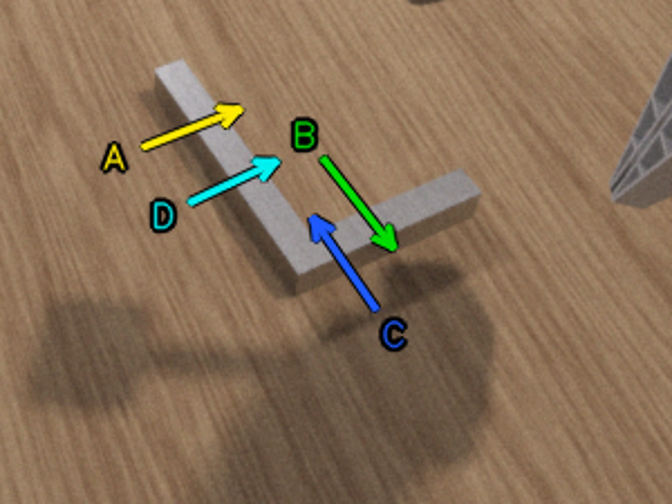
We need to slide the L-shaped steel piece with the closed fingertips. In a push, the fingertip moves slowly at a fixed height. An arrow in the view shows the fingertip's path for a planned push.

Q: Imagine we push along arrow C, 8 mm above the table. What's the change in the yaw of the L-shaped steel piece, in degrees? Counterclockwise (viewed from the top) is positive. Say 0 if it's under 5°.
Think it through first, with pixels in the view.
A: The push goes from (375, 308) to (313, 219).
In the view, it goes mostly up.
The center of mass is at (292, 190).
The push's line passes through the center of mass.
Pushing up, through the center of mass, slides it with almost no turn.
Answer: 0
